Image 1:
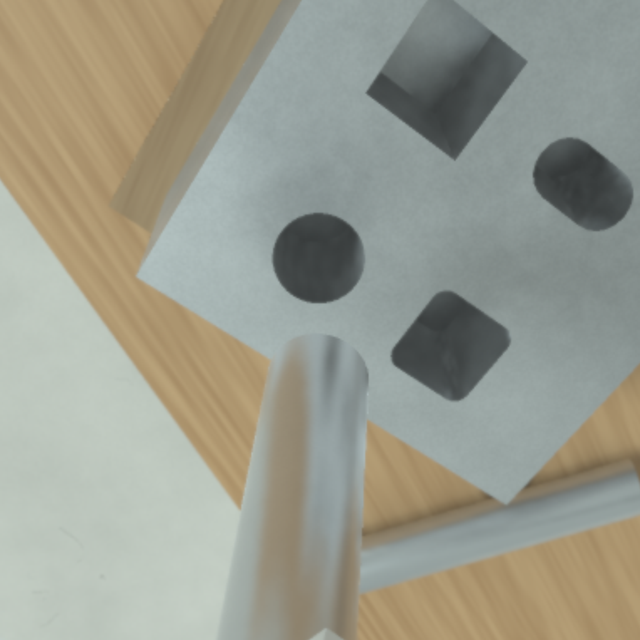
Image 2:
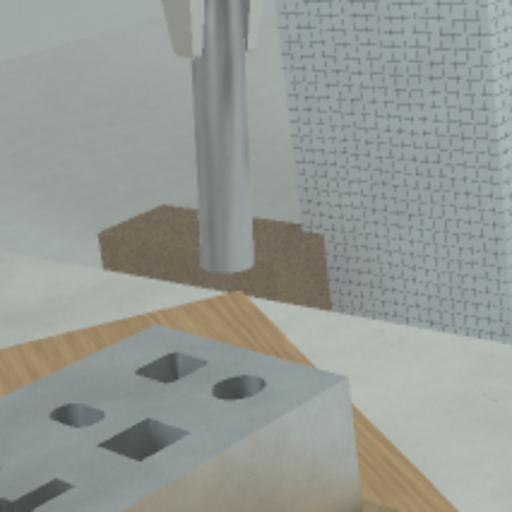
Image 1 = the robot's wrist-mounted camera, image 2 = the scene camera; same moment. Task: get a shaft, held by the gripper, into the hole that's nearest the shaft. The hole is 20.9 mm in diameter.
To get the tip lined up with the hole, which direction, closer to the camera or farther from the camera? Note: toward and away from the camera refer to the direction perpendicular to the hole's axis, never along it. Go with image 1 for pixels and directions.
closer
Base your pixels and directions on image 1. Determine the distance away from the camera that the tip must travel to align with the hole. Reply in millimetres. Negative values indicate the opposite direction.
-7
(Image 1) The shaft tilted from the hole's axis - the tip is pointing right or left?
right
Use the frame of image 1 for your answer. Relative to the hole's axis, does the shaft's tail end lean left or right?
left
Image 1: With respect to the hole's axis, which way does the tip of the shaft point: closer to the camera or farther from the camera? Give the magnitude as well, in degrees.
4° closer
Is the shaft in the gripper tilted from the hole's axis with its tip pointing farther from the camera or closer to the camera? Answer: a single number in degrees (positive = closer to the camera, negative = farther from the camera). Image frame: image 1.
+4
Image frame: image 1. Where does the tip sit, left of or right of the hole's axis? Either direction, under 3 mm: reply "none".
none
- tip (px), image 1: [318, 379]
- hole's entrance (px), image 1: [318, 259]
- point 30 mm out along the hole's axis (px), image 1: [319, 312]
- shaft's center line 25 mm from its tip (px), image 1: [309, 453]
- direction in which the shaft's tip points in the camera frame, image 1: [0.05, -0.64, 0.76]
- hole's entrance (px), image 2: [238, 387]
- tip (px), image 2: [227, 265]
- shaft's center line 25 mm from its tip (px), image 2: [224, 200]
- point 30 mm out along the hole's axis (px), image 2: [228, 314]
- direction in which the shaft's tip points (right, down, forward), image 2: [0.01, 0.98, 0.20]
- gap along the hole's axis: 47 mm
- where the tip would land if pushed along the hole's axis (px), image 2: [243, 379]
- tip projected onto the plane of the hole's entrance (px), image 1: [316, 287]
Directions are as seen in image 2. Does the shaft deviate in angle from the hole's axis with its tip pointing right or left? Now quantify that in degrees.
5° left
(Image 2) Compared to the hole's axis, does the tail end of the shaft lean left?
no
